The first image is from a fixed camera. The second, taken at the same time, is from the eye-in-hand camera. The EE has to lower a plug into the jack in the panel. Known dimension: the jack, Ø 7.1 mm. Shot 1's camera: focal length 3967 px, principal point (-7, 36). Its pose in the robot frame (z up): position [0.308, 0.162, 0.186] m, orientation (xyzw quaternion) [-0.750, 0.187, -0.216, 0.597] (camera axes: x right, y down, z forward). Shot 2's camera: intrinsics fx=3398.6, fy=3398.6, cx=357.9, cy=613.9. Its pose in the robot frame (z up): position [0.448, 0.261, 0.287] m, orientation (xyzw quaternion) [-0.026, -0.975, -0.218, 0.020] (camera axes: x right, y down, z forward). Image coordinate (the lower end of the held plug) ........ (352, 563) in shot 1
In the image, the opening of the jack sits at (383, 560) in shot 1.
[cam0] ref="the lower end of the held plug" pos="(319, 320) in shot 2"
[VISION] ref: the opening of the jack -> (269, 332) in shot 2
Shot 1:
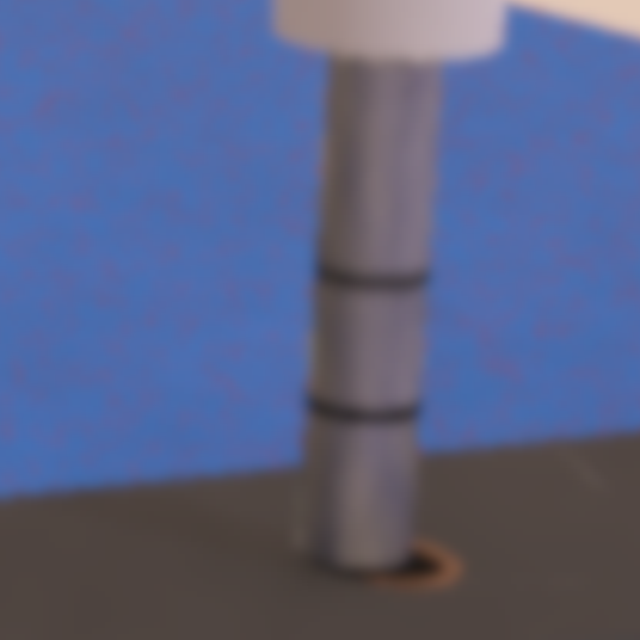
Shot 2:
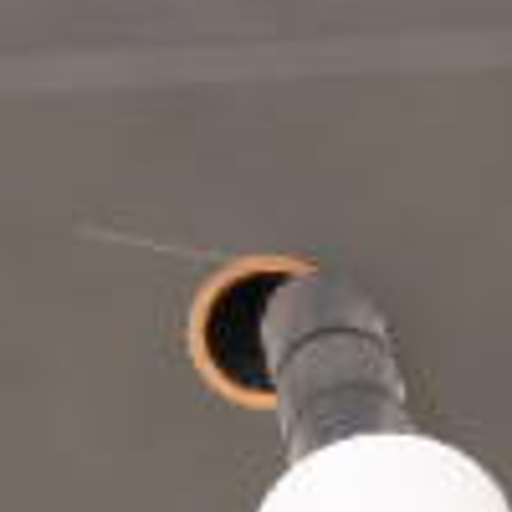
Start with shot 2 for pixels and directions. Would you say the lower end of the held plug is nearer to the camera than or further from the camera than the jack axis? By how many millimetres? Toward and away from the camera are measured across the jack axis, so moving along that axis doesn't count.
0.5 mm nearer
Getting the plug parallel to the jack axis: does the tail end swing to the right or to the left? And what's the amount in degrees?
3.1 degrees left
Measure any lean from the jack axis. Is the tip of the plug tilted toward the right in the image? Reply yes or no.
no
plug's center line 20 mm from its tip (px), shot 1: (374, 214)
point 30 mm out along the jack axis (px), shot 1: (449, 37)
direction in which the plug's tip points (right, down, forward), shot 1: [-0.04, 0.98, 0.21]
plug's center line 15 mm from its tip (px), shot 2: (348, 430)
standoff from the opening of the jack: 0.3 mm
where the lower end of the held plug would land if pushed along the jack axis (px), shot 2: (319, 318)
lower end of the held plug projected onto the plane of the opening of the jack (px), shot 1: (351, 568)
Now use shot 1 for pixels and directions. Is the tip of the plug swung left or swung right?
It's swung right.
